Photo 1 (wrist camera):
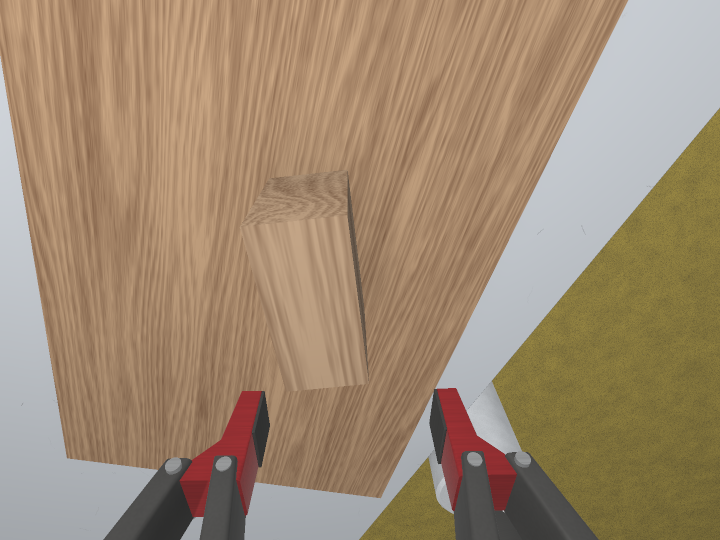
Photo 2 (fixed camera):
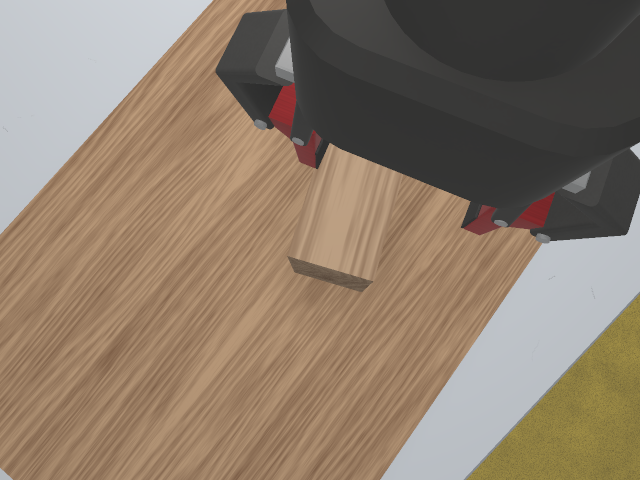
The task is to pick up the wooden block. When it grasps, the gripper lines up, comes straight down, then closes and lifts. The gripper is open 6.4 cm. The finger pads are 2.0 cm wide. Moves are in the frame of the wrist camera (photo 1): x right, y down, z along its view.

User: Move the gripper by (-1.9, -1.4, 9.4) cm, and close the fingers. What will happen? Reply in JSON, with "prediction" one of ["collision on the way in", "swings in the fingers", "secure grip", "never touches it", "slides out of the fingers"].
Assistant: {"prediction": "secure grip"}

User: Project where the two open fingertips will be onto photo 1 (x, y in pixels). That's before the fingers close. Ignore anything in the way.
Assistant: (272, 333) and (373, 332)

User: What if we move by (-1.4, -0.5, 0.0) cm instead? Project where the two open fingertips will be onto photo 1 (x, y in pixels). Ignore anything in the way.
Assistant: (230, 394) and (394, 392)

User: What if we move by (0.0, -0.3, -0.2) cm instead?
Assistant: (266, 403) and (432, 401)

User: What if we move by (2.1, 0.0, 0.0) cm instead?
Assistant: (321, 408) and (484, 406)

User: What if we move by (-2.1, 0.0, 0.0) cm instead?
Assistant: (214, 408) and (378, 406)

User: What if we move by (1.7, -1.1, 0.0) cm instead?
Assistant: (312, 379) and (475, 377)

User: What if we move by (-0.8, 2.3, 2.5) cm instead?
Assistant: (263, 439) and (404, 437)

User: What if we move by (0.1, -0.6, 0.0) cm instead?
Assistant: (270, 394) and (433, 391)
